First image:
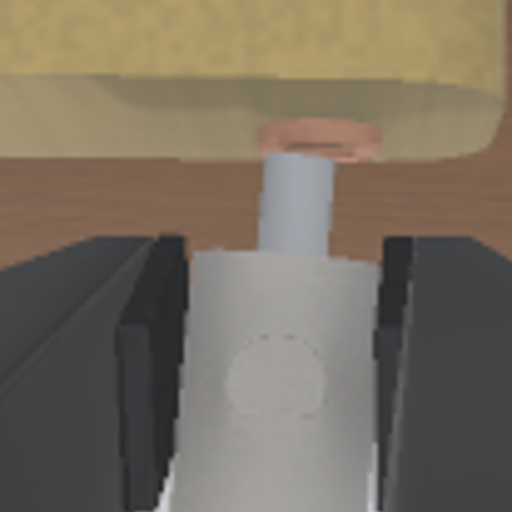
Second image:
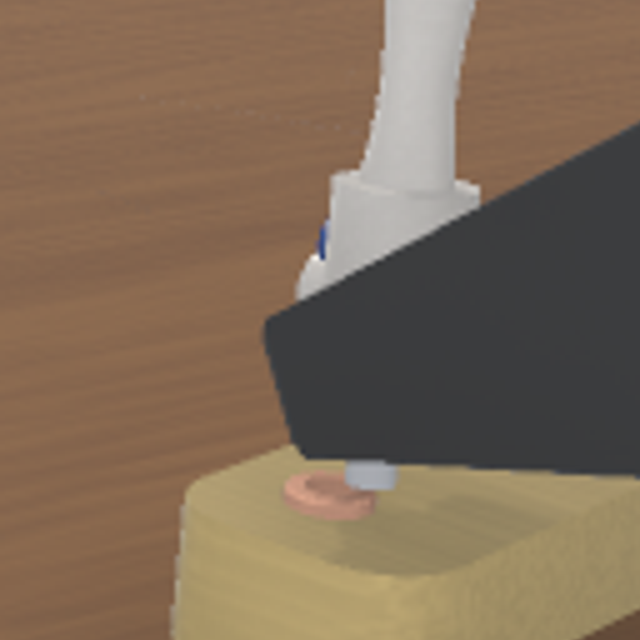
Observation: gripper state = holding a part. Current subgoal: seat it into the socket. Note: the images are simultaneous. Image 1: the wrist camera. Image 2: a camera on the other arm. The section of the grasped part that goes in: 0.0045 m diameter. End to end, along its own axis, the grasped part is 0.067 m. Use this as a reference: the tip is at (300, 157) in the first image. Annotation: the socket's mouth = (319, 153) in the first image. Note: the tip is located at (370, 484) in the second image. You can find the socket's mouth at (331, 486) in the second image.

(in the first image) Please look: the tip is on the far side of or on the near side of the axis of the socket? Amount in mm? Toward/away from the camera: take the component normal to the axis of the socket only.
Near side, 3.2 mm
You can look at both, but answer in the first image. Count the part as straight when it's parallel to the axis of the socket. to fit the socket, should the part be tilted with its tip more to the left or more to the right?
left
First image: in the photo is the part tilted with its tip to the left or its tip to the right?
right
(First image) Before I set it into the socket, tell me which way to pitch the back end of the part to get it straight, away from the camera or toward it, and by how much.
Toward the camera by 3°
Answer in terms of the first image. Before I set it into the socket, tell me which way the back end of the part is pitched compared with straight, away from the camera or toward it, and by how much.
Away from the camera by 3°
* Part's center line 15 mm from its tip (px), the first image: (279, 389)
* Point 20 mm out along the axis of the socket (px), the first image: (314, 456)
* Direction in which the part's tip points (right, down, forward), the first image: [0.08, -0.99, 0.12]
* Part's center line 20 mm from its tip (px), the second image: (397, 259)
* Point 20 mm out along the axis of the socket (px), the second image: (358, 268)
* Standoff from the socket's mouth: 0.9 mm
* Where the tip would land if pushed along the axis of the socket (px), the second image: (368, 493)
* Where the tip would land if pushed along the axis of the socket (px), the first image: (300, 144)
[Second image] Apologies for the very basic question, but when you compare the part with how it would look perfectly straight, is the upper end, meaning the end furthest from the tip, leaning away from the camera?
Yes
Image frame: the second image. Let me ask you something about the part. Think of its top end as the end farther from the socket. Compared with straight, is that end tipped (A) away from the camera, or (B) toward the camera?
A
